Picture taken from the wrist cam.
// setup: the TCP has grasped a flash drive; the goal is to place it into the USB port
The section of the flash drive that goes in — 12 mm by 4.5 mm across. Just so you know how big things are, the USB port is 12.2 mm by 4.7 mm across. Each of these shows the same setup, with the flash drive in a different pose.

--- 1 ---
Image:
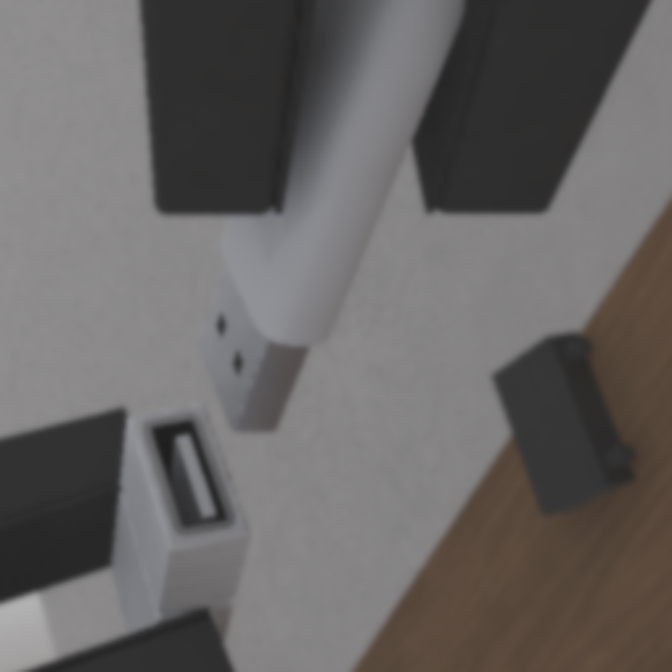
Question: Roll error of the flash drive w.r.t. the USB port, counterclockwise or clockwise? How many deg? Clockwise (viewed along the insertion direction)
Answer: clockwise, 3°

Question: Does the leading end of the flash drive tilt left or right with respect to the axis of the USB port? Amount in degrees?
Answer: left, 7°

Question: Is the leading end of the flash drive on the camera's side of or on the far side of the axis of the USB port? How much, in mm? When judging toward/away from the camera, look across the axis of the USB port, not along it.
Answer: far side, 2.4 mm
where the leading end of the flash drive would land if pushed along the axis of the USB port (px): [220, 458]

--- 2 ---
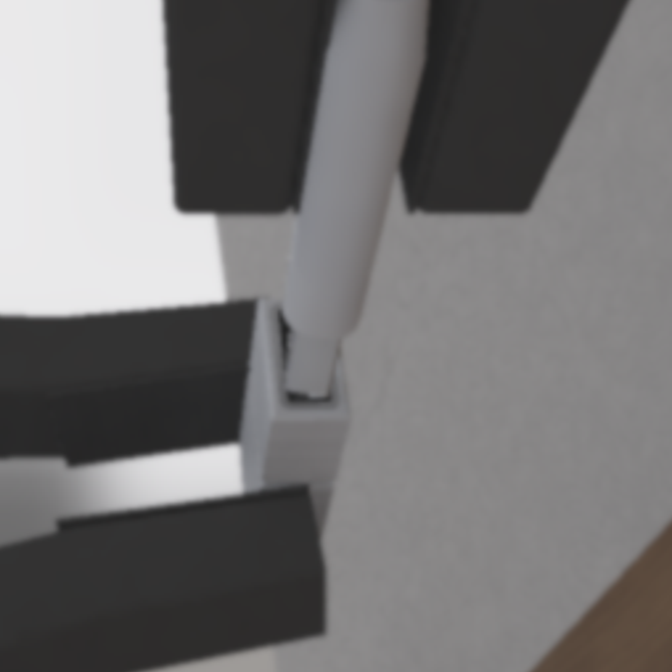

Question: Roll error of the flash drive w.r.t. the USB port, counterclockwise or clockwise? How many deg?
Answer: clockwise, 12°

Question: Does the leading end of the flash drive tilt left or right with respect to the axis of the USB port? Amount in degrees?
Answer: 0°

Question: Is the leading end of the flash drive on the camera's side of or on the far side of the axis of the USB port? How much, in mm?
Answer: camera's side, 5.1 mm
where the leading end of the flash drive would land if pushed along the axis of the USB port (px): [302, 394]
